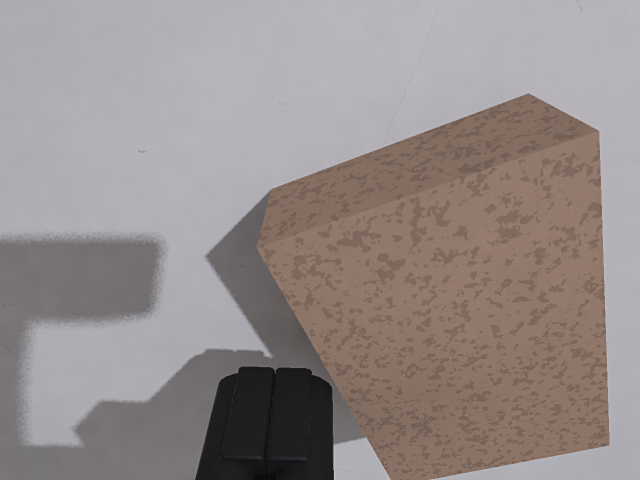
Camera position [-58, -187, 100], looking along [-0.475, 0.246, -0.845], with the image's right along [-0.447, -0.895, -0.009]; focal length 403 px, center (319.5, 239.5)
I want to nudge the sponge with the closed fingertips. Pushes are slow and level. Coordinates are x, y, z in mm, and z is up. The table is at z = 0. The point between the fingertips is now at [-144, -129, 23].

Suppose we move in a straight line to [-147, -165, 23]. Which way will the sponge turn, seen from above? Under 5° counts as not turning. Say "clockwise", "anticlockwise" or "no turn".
no turn

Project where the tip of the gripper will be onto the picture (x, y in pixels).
[395, 362]

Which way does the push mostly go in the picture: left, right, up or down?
right
